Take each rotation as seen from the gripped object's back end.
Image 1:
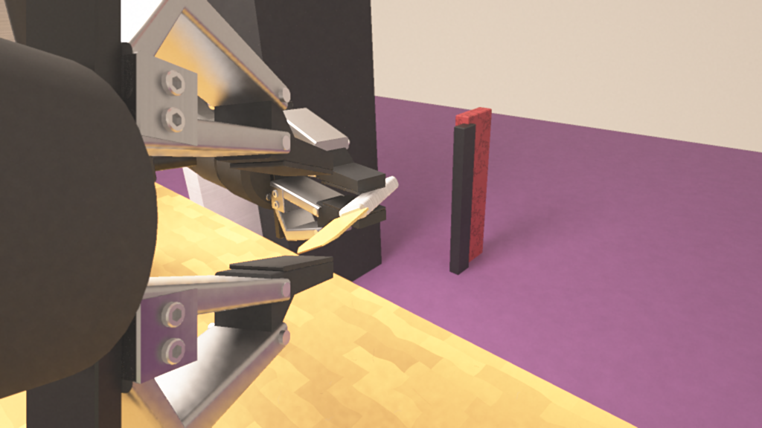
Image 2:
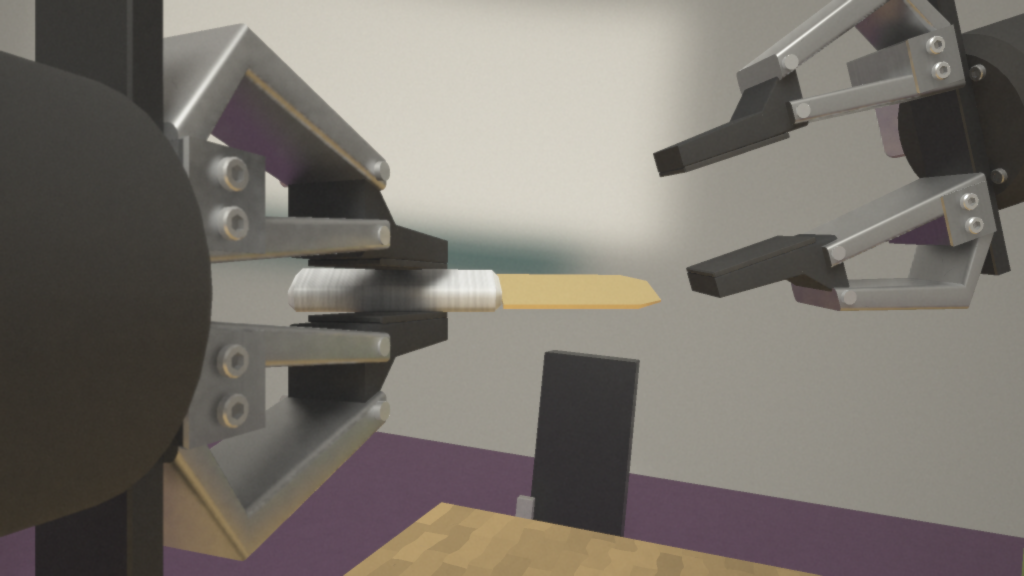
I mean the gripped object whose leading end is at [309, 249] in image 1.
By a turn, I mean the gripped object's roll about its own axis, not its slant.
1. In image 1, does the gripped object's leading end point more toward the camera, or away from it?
Toward
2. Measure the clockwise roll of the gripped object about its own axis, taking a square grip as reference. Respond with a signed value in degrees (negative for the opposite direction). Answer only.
24
